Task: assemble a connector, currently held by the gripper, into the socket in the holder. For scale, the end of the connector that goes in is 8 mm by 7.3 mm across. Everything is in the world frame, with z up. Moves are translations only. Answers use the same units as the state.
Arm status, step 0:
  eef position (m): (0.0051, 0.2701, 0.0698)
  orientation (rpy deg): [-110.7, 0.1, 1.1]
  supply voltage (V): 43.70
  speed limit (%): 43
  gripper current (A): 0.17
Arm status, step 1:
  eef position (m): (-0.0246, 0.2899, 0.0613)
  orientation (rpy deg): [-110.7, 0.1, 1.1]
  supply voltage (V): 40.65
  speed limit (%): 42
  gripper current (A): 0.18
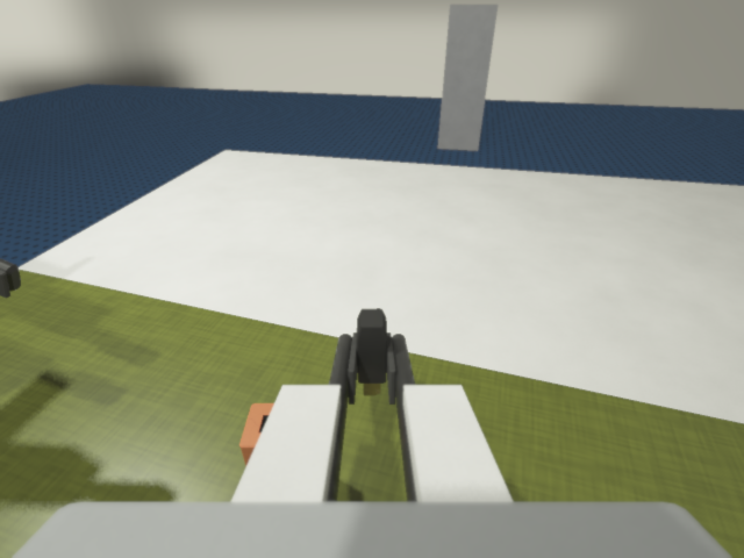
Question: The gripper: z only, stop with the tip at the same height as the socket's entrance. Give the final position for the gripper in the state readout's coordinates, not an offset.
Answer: (-0.0246, 0.2899, 0.0608)
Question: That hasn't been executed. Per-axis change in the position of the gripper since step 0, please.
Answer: (-0.0297, 0.0198, -0.0085)
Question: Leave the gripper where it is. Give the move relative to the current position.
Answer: (0.0000, 0.0000, 0.0000)
